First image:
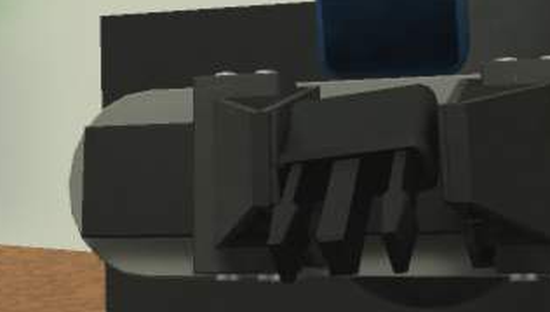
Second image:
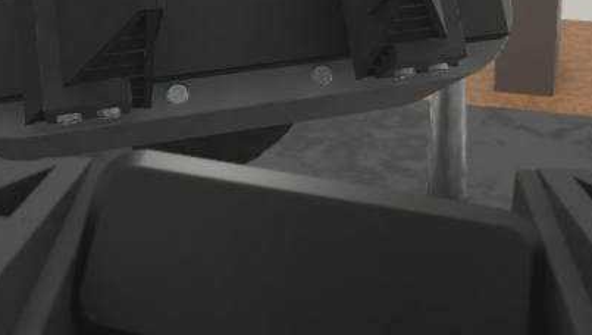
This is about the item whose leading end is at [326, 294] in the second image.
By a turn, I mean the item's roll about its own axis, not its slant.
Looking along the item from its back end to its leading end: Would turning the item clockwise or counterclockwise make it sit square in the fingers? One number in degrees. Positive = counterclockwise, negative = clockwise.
8
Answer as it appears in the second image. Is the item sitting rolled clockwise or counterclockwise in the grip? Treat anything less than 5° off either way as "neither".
clockwise
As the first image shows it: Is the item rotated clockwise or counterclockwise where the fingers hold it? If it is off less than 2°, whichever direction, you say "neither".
counterclockwise
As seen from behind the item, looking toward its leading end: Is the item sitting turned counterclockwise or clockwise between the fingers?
clockwise
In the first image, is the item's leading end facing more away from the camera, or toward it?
toward
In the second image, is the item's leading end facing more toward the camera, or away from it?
away
